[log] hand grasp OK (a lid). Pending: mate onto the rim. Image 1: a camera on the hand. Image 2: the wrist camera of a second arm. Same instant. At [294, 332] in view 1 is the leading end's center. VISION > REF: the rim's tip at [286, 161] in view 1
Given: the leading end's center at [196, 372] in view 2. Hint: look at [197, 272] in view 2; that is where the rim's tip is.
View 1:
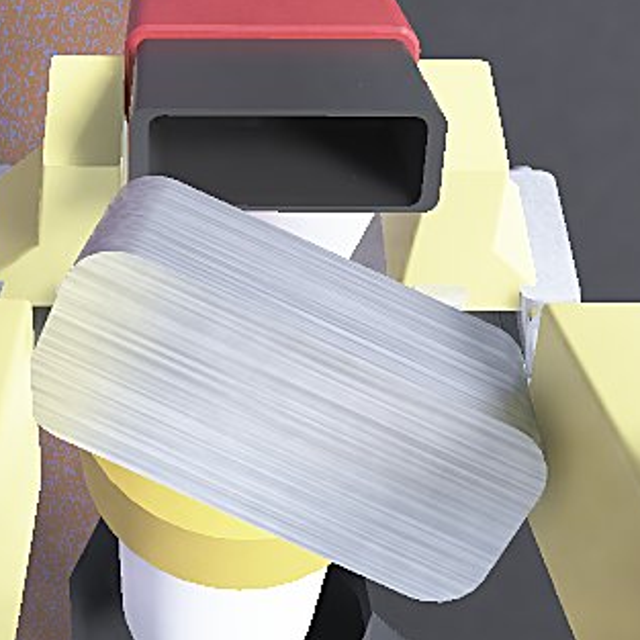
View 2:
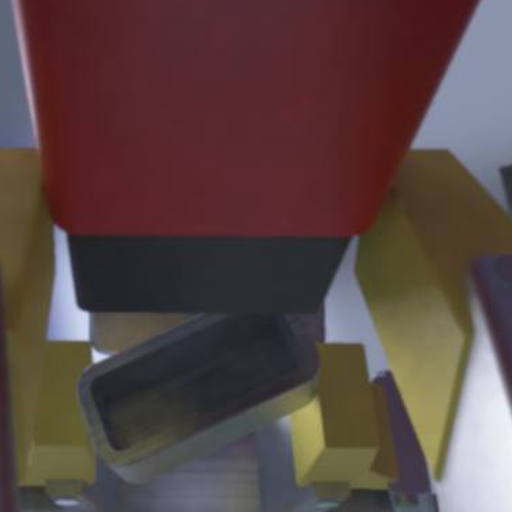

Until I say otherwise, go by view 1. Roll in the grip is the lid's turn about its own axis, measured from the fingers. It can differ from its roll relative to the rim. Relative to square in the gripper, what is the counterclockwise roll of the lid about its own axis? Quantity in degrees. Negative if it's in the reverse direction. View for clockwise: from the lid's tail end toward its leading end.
-23
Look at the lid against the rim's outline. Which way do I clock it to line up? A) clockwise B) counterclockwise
B
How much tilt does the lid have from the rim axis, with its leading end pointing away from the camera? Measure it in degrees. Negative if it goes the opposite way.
6
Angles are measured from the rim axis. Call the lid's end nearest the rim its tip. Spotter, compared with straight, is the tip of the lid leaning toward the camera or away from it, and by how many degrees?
Away from the camera, 6°
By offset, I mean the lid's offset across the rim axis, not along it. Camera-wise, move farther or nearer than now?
Nearer
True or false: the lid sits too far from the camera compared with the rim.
True
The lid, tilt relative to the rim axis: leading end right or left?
right
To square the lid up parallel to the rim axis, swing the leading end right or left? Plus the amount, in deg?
left, 8°
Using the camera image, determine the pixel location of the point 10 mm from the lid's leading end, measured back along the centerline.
[285, 387]
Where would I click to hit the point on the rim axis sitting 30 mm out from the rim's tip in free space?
[314, 300]
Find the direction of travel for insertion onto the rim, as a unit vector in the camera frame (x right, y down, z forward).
[0.00, -0.45, 0.89]
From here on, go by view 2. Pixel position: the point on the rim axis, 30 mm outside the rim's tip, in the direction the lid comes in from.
[187, 350]
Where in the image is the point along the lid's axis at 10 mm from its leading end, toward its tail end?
[202, 387]
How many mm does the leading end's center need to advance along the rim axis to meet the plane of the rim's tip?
28 mm
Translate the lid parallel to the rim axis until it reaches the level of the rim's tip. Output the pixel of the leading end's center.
[208, 304]
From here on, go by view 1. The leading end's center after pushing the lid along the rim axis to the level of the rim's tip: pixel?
[273, 201]
